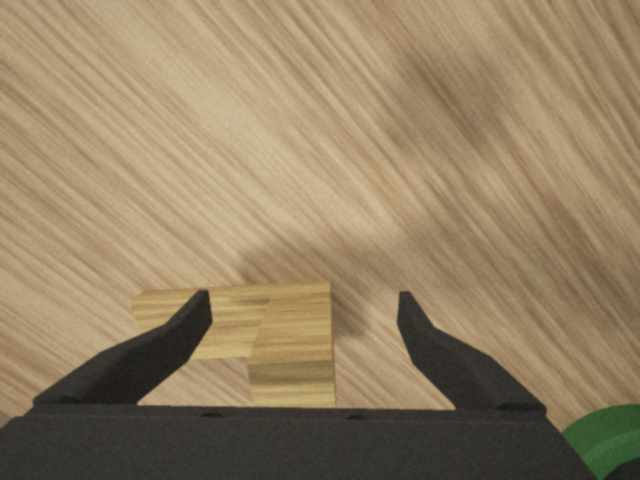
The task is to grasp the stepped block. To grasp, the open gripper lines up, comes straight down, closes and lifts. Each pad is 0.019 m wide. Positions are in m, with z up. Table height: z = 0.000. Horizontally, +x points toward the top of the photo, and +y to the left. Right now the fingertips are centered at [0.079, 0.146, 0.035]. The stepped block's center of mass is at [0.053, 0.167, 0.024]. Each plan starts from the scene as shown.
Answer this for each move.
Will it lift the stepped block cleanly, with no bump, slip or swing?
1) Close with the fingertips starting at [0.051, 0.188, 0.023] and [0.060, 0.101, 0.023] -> Yes.
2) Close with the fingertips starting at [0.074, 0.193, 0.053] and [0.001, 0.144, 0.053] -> No.
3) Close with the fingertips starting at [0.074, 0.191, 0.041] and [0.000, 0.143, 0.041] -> No.
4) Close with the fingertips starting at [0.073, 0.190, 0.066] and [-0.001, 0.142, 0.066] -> No.
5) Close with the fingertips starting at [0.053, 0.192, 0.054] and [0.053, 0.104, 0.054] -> Yes.
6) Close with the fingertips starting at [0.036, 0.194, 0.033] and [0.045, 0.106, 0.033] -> Yes.
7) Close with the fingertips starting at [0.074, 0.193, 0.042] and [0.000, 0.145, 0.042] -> No.
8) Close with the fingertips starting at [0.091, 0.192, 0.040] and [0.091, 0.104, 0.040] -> No.
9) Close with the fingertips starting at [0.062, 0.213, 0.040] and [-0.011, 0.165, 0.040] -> No.
